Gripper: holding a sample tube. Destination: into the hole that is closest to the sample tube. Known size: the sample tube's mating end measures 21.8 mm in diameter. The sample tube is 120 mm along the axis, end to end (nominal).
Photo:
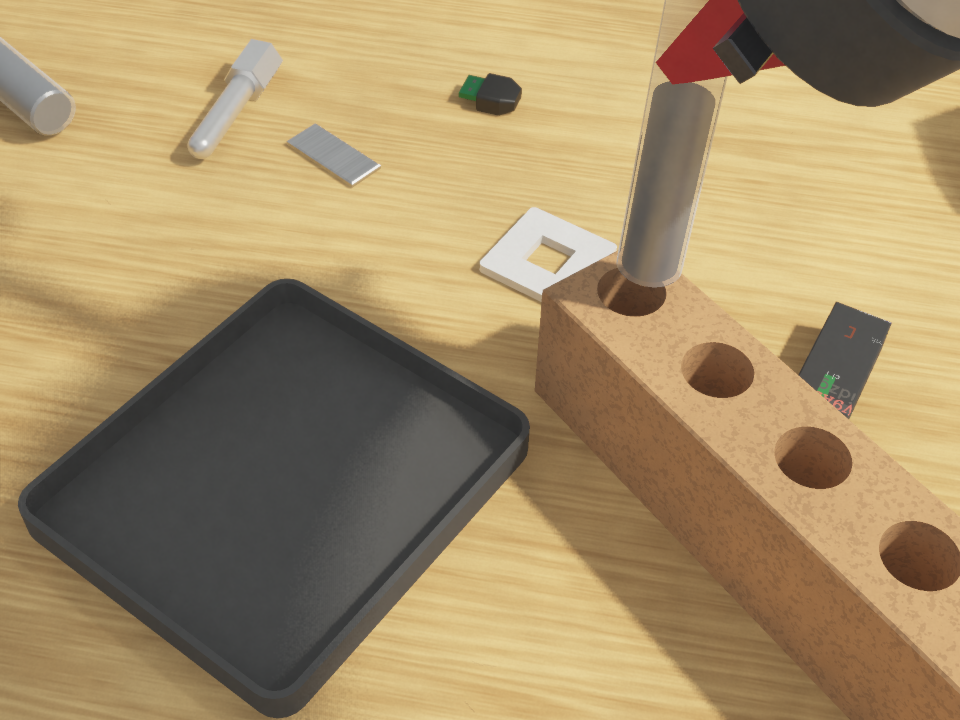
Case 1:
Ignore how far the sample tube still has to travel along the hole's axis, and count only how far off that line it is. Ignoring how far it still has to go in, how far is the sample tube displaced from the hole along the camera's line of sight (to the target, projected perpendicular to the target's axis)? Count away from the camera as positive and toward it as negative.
+0.9 mm

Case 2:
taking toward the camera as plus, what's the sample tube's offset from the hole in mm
-0.9 mm

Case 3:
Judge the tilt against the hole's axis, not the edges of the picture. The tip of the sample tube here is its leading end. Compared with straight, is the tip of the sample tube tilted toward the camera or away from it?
The tip is tilted 4.6° toward the camera.

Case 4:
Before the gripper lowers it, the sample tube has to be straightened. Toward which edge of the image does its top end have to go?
Left

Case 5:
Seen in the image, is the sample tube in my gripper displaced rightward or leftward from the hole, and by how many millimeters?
Rightward, 4.3 mm
